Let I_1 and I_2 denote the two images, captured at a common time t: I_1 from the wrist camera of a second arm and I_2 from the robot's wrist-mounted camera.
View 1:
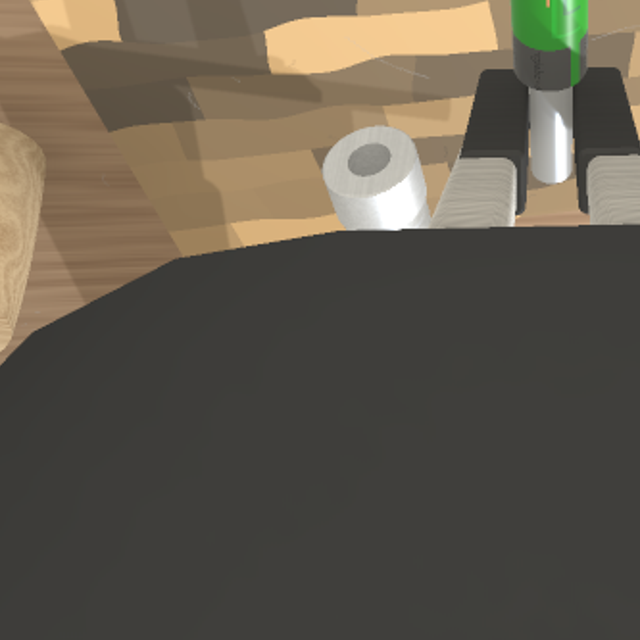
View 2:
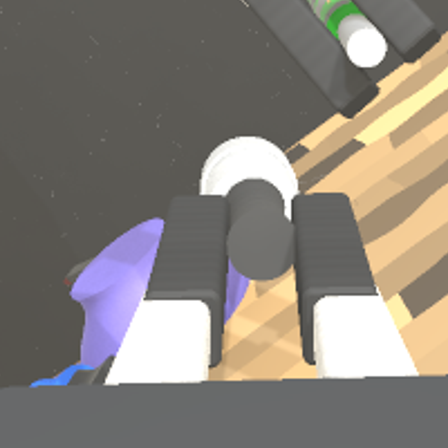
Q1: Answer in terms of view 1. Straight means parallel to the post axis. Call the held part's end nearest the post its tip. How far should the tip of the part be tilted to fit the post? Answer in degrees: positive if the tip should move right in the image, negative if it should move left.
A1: +5°
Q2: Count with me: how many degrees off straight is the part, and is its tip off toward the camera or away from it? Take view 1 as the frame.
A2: 2 degrees, away from the camera.
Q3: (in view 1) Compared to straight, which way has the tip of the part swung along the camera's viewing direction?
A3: Away from the camera
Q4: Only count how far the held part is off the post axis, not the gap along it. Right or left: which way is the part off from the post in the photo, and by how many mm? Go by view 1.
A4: Left, 27.6 mm
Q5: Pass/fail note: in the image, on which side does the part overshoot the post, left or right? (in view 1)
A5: Left
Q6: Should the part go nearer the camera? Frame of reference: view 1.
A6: Yes
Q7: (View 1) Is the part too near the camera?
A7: No
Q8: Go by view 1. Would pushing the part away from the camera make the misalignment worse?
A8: Yes
